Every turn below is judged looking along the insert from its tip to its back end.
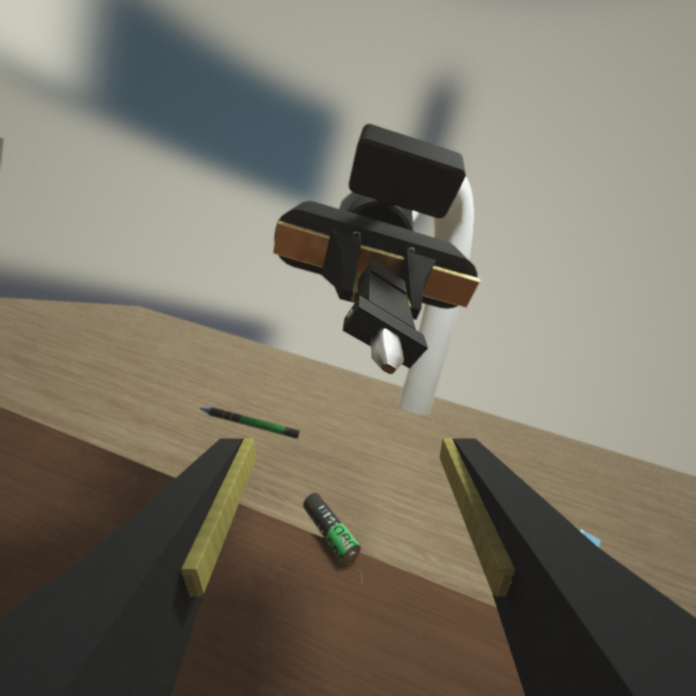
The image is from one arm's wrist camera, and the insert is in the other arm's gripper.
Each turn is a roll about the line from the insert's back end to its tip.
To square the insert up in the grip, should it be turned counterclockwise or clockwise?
Counterclockwise
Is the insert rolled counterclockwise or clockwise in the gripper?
Clockwise
